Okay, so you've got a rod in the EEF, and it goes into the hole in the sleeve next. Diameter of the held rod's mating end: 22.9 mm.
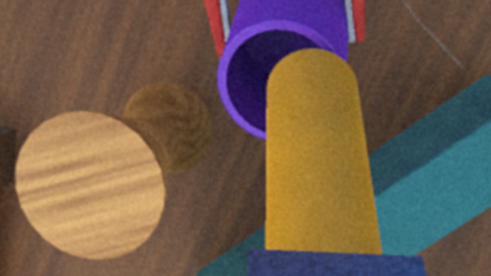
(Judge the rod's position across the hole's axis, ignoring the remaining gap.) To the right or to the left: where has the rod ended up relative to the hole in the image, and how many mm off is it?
To the right, 8 mm
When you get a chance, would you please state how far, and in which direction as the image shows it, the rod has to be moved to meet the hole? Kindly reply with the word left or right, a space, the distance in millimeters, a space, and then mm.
left 8 mm
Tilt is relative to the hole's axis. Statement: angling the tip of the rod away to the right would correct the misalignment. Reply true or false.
true
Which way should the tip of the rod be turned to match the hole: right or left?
Right
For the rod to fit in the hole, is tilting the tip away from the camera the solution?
Yes
